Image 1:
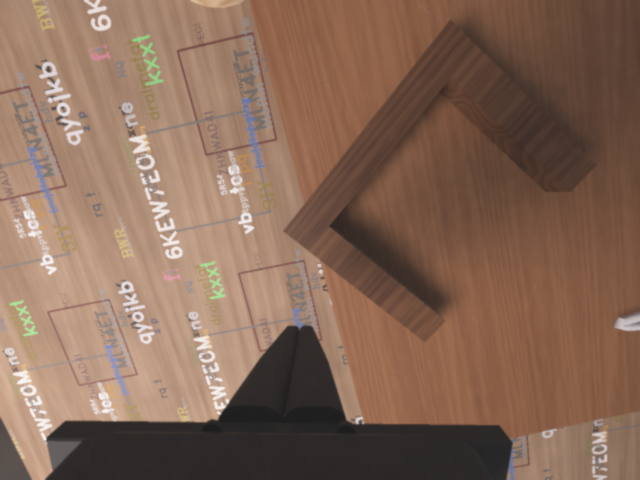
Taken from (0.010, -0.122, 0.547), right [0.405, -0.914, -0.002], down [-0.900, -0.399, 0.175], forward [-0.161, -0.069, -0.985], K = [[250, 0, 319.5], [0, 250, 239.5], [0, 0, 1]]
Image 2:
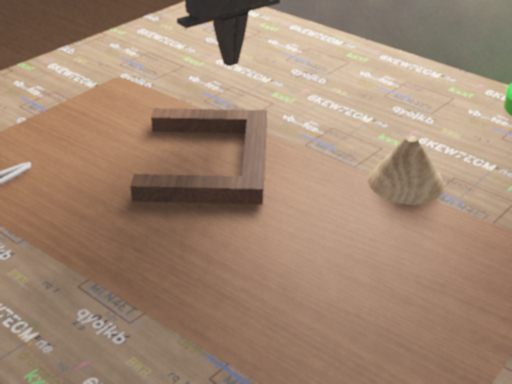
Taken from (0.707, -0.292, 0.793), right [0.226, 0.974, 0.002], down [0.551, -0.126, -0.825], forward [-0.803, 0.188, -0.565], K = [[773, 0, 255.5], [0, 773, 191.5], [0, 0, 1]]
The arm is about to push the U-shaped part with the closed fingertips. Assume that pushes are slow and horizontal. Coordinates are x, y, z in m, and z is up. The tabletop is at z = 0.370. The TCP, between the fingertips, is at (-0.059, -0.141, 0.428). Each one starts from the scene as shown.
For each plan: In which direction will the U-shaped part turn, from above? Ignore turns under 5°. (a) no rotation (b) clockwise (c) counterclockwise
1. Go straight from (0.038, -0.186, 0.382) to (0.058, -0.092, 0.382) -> a
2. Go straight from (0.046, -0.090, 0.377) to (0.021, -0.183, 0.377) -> c
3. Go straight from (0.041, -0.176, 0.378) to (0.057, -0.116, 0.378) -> a
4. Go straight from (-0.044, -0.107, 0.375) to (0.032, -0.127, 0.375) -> b
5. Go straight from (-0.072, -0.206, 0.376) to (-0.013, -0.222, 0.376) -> c
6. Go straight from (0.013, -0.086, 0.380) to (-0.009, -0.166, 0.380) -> c
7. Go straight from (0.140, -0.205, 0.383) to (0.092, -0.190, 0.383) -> a
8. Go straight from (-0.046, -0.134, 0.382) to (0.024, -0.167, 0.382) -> a
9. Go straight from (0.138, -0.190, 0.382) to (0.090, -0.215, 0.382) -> b
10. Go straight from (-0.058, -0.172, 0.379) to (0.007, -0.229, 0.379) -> c
